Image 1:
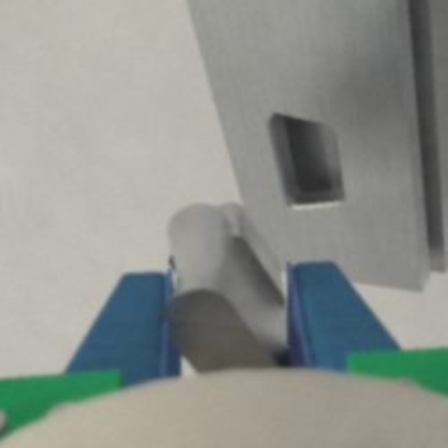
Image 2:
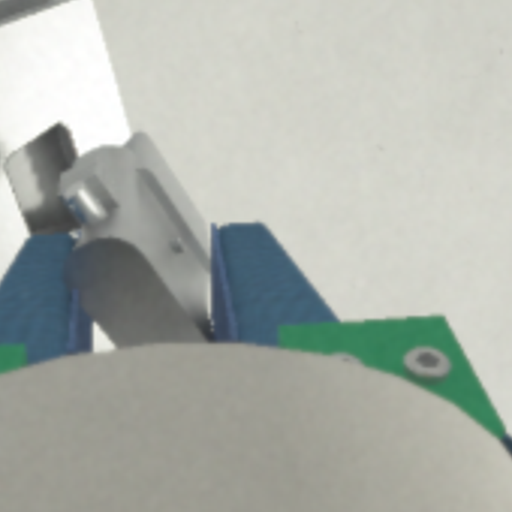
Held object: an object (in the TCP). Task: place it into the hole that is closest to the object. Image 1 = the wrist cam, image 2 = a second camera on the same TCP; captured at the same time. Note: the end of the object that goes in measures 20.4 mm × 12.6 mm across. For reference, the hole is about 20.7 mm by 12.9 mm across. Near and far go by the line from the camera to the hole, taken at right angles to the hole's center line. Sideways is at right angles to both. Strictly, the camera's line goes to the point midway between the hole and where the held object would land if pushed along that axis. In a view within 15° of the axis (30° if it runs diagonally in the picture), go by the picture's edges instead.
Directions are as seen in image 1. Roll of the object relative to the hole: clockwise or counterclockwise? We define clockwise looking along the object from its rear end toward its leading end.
counterclockwise
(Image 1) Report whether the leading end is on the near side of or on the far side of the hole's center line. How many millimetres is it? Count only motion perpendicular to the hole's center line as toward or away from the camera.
far side, 5.3 mm
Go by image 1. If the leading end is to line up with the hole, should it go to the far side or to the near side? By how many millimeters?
near side, 5.3 mm
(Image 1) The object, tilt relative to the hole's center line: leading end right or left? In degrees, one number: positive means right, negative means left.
-20
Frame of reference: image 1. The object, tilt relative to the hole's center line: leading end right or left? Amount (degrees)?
left, 20°
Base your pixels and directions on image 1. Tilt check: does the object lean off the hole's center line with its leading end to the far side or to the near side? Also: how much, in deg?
far side, 26°
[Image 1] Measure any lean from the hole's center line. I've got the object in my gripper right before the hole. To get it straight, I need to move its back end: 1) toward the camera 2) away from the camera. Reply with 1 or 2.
2
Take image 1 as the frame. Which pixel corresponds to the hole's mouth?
[307, 165]
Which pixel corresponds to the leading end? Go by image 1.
[229, 248]
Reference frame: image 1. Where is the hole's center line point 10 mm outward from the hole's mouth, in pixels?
[285, 193]
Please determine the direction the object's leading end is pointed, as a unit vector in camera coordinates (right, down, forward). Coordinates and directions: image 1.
[-0.10, -0.57, 0.82]
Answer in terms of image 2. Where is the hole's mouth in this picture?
[52, 188]
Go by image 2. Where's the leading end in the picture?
[143, 196]
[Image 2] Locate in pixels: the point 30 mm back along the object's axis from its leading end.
[150, 313]
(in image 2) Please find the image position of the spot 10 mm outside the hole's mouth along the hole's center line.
[78, 202]
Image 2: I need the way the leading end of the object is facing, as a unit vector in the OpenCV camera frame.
[-0.10, -0.57, 0.82]
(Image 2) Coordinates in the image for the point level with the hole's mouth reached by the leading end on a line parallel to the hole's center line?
[72, 164]
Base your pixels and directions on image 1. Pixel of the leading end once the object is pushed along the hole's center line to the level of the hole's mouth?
[287, 174]
